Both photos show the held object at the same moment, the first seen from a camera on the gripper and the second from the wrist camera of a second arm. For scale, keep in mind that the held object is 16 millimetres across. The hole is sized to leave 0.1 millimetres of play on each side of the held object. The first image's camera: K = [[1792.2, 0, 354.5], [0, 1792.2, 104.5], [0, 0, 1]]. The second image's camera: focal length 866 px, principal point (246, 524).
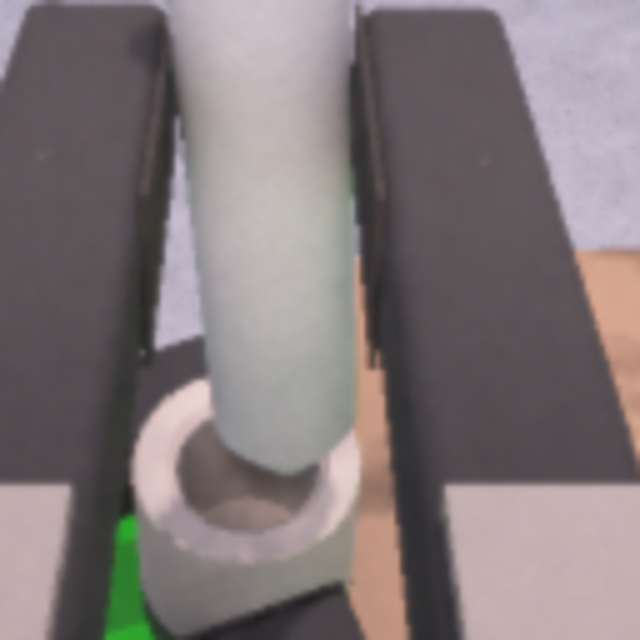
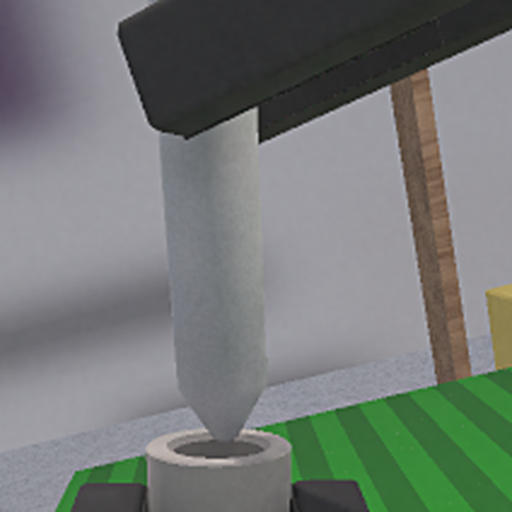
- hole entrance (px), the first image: (247, 461)
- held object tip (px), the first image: (288, 457)
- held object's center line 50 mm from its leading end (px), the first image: (267, 143)
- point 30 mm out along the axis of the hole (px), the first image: (248, 292)
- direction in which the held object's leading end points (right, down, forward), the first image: [0.01, 0.73, 0.69]
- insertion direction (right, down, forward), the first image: [-0.05, 0.71, 0.70]
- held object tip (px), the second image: (225, 436)
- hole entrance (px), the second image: (218, 444)
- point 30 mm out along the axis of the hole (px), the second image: (215, 269)
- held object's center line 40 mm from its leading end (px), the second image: (211, 203)
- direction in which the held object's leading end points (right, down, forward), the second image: [0.05, 0.92, 0.38]
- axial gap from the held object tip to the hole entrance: 0 mm
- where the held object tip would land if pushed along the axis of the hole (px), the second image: (225, 438)
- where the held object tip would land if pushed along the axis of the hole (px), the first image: (288, 459)

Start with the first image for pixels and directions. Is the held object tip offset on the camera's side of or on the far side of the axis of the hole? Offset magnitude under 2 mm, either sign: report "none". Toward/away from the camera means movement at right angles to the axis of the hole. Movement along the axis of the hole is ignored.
none

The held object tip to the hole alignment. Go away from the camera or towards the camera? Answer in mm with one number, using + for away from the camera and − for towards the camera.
0

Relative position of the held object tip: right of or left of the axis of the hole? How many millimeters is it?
right, 5 mm

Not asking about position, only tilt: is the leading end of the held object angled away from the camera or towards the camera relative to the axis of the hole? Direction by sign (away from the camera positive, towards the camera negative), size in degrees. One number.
-1.4

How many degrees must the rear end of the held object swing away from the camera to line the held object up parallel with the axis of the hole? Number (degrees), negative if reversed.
-1.4

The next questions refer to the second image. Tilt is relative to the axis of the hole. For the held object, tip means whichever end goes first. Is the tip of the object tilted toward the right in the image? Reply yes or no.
yes

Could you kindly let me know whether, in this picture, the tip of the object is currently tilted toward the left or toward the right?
The tip is tilted toward the right.

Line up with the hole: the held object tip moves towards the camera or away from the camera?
towards

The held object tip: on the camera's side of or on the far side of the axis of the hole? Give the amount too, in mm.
far side, 4 mm
